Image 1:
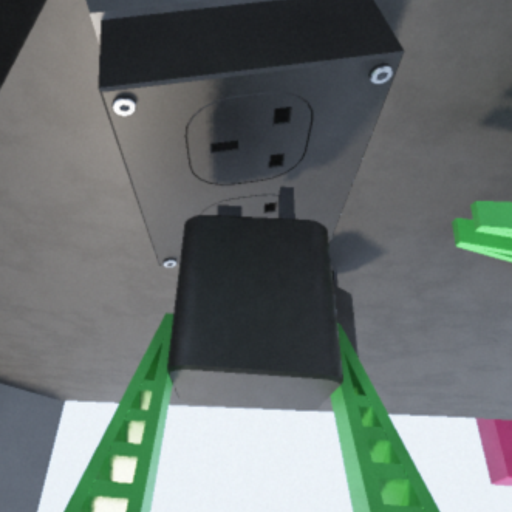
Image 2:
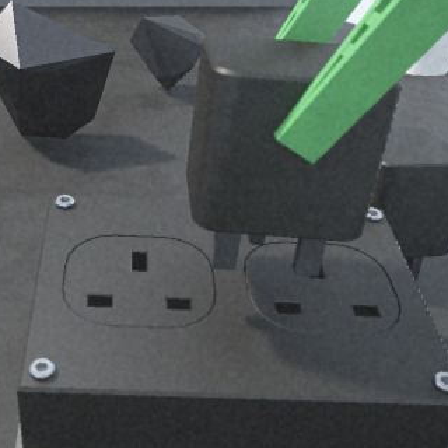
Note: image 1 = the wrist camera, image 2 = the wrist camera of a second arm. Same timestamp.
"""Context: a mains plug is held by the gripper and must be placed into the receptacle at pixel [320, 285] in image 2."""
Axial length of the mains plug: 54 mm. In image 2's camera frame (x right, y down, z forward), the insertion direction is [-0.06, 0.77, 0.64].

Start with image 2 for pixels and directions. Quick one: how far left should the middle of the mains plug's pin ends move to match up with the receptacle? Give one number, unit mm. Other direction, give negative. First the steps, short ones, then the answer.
Tip at (258, 251), receptacle at (320, 285)
Gap along the axis ≈ 11.5 mm
Pushed straight in, it lands at (251, 281)
Its miss has a component of 67.1 px left
Scale that way ≈ 3.54 px/mm
Offset = 67.1 / 3.54 = 19.0 mm
Final answer: -19.0

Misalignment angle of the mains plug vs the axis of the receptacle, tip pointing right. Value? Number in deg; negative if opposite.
2

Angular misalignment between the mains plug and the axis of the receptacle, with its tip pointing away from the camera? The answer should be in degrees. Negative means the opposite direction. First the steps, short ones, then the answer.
If it were straight, the mains plug would be seen about 51° from end-on
It's seen about 62° from end-on
Its rear end leans 62 - 51 = 11° away from the camera, so its tip points towards the camera
Final answer: -11

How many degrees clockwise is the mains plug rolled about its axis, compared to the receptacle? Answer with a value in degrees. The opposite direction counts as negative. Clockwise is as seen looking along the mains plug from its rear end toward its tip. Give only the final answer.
1
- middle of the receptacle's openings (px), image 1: (248, 144)
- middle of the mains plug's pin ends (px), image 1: (252, 208)
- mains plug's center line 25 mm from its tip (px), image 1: (251, 282)
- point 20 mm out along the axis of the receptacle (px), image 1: (261, 199)
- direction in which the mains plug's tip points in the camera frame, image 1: [0.07, -0.78, 0.62]
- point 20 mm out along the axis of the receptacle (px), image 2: (336, 231)
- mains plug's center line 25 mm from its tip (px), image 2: (274, 168)
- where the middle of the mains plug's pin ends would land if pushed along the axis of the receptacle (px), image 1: (246, 180)

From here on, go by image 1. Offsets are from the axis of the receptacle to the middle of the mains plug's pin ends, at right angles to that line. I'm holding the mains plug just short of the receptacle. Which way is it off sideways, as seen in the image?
Left.

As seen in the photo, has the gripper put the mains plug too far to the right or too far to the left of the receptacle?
It has put it too far to the left.
